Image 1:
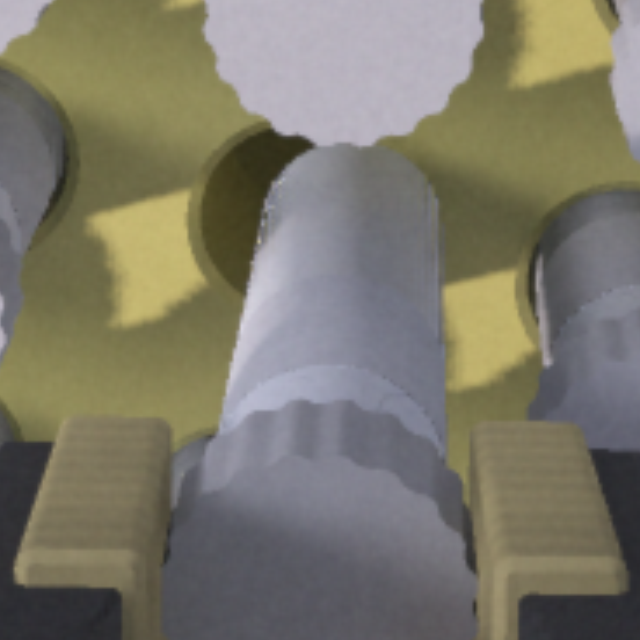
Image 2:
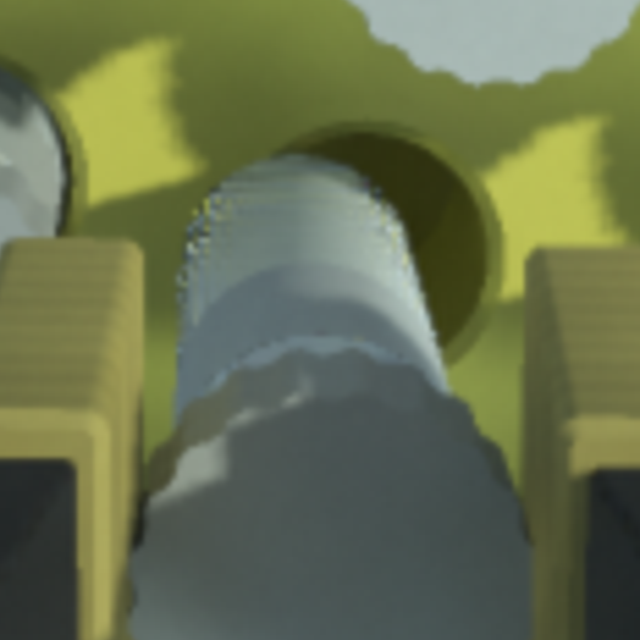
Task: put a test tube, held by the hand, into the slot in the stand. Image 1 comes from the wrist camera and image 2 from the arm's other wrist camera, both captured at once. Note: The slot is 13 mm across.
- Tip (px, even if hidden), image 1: (352, 222)
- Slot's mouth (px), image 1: (296, 223)
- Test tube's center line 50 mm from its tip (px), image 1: (321, 552)
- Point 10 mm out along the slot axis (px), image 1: (288, 272)
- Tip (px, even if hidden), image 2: (294, 263)
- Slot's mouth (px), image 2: (365, 258)
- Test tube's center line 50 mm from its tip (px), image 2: (328, 549)
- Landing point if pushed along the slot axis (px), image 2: (294, 262)
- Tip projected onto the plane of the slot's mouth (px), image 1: (352, 221)
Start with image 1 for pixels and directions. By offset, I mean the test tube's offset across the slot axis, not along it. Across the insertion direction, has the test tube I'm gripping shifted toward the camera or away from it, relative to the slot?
It has shifted toward the camera.
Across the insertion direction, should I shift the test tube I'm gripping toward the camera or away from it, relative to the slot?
I should shift it away from the camera.
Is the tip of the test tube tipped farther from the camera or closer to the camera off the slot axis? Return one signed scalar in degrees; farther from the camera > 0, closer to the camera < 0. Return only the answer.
-0.3
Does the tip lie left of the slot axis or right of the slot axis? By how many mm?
Right, 3.6 mm
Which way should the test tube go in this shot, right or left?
It should go left.
